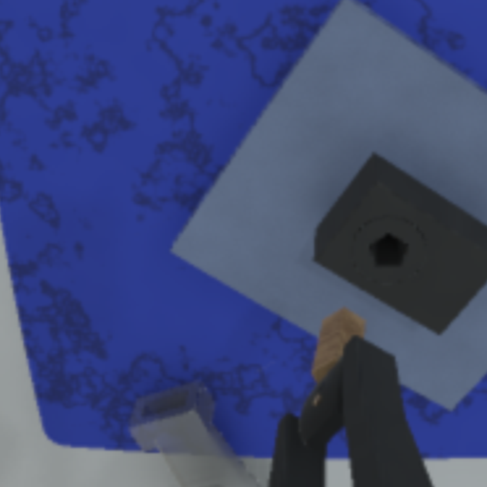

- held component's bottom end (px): (344, 325)
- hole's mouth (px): (388, 251)
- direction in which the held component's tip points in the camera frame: [0.08, -0.35, 0.93]
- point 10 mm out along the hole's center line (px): (390, 267)
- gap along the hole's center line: 55 mm
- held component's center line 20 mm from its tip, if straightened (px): (344, 372)
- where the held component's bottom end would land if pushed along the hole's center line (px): (344, 227)
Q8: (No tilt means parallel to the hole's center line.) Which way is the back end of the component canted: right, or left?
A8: It's canted left.
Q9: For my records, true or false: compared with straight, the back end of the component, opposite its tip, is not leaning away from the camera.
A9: True
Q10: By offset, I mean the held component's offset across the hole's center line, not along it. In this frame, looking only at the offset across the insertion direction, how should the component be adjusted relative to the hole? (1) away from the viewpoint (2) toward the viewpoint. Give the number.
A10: 1
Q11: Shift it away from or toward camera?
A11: Away
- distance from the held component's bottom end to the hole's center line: 16 mm
